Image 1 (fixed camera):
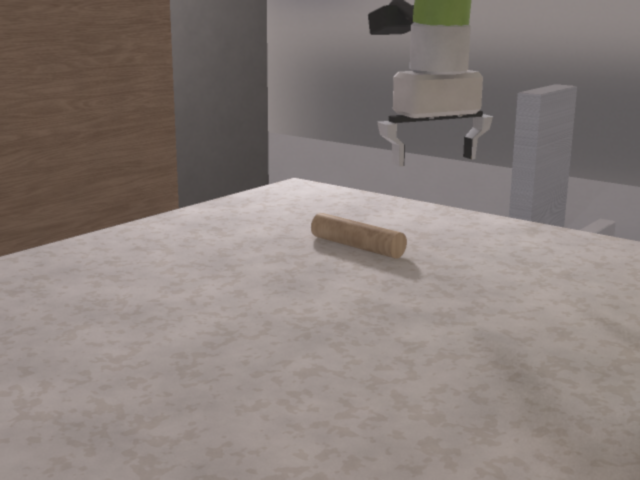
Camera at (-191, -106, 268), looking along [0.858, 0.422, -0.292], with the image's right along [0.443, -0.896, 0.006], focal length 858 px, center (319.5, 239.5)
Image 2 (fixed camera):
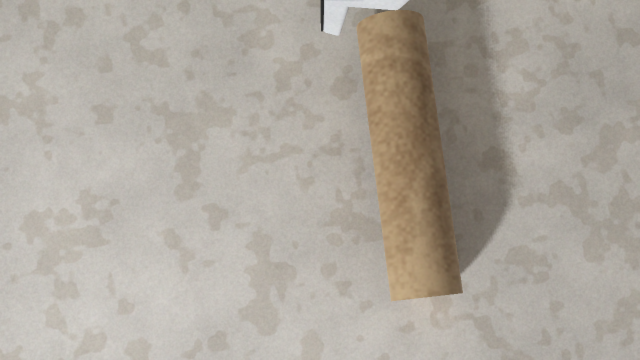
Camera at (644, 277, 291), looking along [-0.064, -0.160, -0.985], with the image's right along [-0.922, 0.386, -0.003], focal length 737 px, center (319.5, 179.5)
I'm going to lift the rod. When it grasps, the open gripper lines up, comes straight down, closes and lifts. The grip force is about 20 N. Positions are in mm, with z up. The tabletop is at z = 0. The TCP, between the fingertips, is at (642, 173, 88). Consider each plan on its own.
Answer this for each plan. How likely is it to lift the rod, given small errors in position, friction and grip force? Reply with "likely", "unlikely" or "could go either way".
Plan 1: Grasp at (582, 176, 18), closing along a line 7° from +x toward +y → unlikely
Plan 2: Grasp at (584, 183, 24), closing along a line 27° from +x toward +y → unlikely
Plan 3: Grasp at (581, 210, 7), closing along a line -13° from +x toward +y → likely
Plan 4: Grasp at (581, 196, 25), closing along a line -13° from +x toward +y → unlikely
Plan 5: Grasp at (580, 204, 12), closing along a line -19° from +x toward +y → likely
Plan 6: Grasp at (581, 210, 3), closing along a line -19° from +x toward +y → likely
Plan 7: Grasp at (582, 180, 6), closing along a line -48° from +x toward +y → unlikely
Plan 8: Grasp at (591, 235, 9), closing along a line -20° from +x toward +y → likely
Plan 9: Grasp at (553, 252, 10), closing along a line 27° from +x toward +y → unlikely
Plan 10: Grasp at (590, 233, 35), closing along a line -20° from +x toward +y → unlikely
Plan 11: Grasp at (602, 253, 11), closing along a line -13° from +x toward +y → likely
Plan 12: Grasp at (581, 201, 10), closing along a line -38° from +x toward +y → likely
